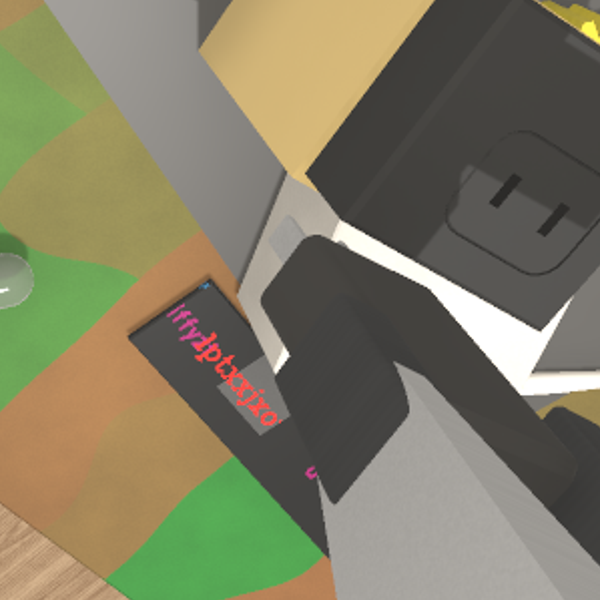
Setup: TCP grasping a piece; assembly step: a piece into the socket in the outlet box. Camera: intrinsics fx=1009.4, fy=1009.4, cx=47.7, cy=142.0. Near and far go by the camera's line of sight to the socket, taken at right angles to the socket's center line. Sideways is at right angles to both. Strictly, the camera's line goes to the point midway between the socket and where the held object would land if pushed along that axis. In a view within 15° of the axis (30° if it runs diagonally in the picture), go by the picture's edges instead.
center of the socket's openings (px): [529, 205]
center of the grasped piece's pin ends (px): [305, 240]
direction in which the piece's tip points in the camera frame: [-0.13, -0.42, 0.90]

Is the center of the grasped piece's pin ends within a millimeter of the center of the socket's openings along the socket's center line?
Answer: yes
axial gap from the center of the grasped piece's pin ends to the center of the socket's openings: 1 mm
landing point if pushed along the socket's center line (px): [304, 239]

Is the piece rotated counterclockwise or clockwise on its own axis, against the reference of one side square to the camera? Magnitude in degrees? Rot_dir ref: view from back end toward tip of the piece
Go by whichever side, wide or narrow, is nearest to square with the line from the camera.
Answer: 24° counterclockwise

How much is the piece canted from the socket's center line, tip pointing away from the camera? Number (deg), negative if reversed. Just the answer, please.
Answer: -4

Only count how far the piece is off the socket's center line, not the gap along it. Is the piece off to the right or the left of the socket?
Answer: It's off to the left.

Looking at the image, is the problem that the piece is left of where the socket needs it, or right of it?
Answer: It's left of it.

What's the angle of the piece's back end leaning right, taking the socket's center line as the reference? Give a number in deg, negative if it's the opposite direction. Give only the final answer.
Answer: 0
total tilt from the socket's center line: 4°
